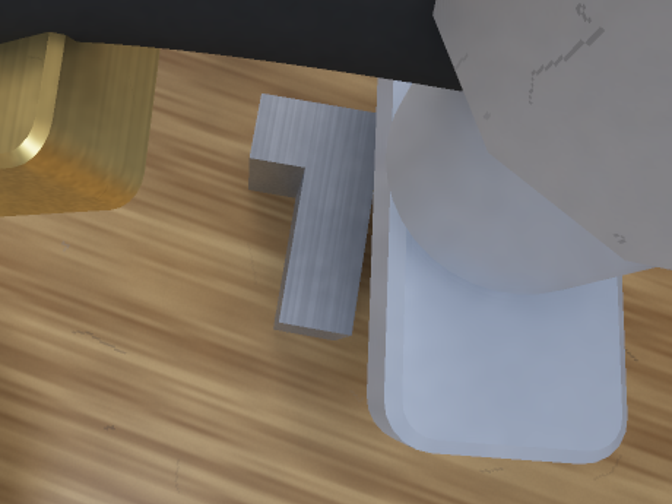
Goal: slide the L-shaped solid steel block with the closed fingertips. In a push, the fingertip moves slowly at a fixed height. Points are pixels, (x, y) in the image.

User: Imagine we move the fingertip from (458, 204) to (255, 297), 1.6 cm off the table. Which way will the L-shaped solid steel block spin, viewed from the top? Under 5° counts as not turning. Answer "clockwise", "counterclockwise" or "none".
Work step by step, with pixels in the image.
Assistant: In the image, it goes mostly left.
The center of mass is at (316, 211).
The push's line passes below the center of mass.
Pushing left, below the center of mass, turns it clockwise.
Answer: clockwise
